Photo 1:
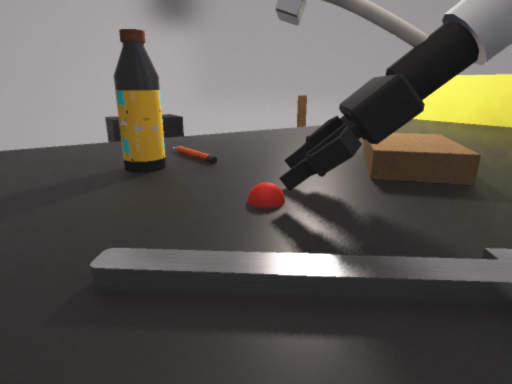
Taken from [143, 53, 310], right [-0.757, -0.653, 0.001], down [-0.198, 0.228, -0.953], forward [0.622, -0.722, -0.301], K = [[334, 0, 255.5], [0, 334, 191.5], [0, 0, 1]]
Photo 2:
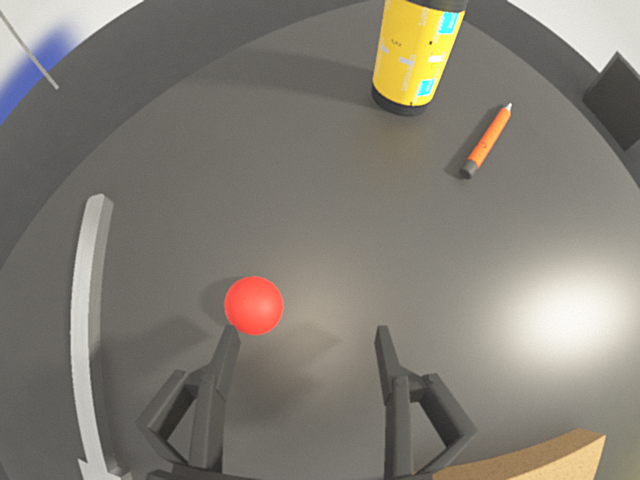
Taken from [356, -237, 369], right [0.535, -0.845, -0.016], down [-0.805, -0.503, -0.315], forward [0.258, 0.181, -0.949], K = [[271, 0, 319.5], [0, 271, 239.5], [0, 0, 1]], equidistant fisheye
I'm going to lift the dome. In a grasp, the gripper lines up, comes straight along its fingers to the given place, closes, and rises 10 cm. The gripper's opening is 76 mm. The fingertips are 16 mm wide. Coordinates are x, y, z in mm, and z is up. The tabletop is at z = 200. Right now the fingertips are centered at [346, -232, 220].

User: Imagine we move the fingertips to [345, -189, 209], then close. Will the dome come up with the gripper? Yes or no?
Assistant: Yes
